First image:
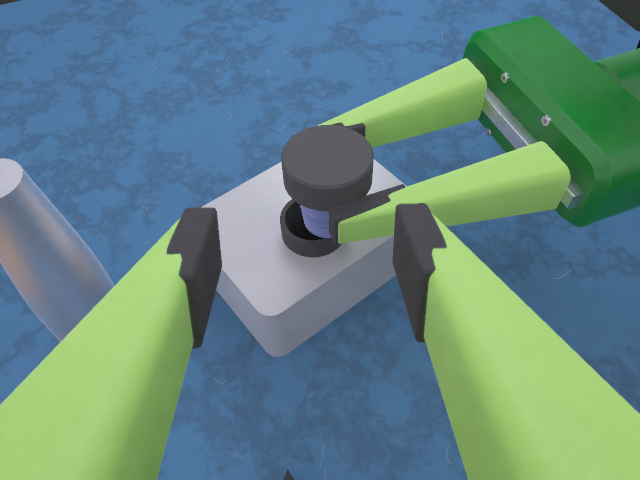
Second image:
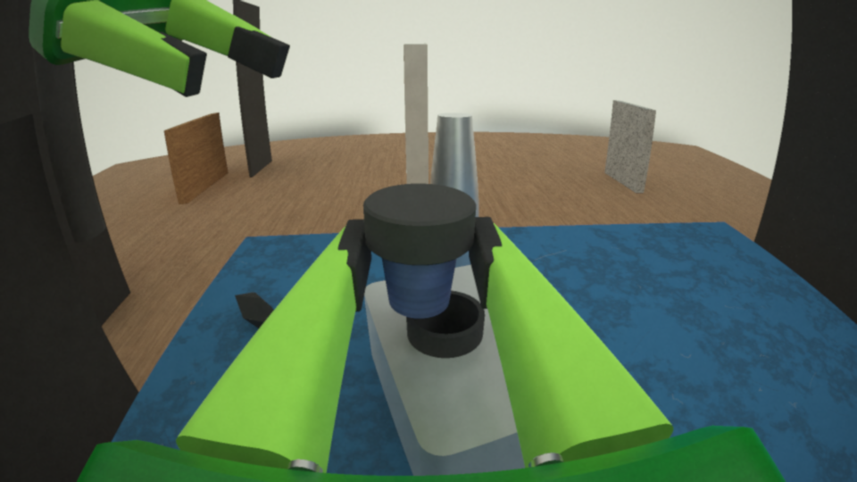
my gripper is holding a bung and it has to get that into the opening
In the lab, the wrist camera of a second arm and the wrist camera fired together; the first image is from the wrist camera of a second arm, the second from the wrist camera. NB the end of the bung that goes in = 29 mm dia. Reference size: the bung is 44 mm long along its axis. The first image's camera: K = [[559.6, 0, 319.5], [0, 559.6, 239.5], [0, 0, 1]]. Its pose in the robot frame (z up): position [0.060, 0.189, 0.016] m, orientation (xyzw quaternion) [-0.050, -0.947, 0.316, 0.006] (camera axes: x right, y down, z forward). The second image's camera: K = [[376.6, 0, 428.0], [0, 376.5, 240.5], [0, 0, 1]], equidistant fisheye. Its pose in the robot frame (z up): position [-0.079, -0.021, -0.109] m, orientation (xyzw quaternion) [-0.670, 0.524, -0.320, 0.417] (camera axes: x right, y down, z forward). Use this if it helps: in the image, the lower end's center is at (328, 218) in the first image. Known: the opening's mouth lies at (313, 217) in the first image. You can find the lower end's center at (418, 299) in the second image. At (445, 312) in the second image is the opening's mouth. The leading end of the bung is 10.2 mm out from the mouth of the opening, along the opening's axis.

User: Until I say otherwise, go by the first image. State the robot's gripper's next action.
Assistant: Move the bung 8.0 mm left and 9.2 mm farther from the camera. Then slide it straight in.

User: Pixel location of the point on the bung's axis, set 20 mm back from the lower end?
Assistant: (328, 190)

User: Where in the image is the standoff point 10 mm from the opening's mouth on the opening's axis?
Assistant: (312, 205)

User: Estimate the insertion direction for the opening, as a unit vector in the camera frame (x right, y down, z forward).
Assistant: [0.02, 0.60, 0.80]

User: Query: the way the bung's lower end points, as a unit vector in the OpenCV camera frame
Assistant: [0.03, 0.62, 0.78]

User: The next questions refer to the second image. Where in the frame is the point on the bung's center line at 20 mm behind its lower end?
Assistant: (419, 257)

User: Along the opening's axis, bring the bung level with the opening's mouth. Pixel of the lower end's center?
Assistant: (419, 319)

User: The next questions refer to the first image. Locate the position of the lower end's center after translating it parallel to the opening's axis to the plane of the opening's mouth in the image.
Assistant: (329, 231)
